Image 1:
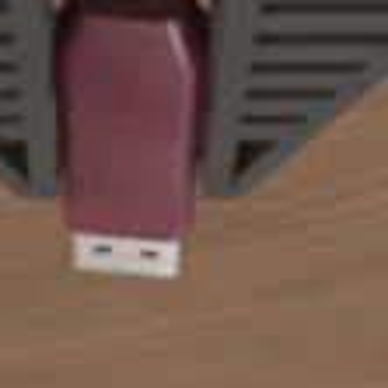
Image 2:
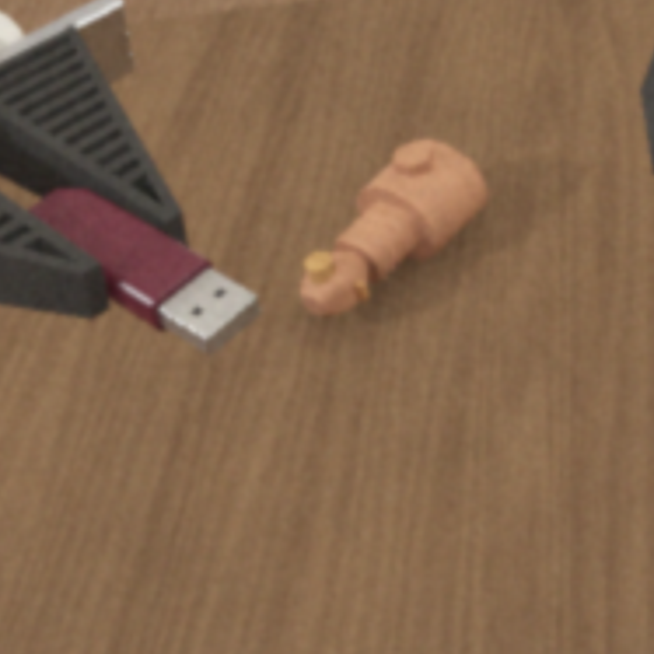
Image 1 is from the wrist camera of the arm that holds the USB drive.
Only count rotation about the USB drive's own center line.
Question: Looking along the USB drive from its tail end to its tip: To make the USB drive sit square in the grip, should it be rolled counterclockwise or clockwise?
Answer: Counterclockwise
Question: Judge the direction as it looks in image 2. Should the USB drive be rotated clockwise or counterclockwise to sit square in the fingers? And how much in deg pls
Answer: Clockwise, 6°
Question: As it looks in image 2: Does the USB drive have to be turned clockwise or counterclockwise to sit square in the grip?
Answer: Clockwise
